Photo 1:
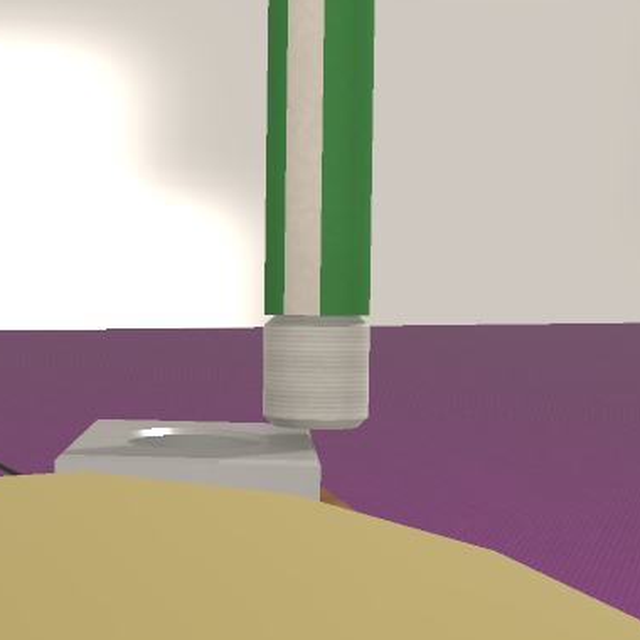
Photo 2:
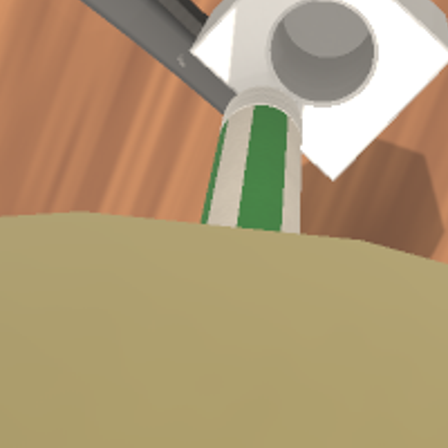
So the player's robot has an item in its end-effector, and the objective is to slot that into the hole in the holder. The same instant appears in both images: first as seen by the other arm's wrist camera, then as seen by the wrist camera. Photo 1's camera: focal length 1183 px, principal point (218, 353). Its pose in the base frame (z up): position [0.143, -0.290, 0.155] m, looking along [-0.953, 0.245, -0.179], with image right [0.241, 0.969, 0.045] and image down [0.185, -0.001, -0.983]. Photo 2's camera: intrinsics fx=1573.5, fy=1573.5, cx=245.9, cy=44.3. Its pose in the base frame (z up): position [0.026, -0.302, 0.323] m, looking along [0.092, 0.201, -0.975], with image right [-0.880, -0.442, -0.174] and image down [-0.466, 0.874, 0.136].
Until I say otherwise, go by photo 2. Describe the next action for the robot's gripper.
Tilt the item's tail end 2° to the left, pivoting on its leading end. Shift the item 7.5 mm to the right and 9.0 mm toward the top of the picture. Then push it straight in.
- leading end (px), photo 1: (315, 425)
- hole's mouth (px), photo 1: (194, 437)
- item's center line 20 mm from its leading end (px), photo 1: (318, 217)
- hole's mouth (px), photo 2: (321, 52)
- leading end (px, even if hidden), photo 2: (262, 122)
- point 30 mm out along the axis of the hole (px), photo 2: (313, 106)
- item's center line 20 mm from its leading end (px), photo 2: (257, 167)
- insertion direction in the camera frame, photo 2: [0.08, -0.19, 0.98]
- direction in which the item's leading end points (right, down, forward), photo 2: [0.04, -0.21, 0.98]
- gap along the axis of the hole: 1.4 mm
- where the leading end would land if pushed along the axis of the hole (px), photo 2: (263, 120)
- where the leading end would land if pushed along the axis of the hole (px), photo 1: (314, 440)
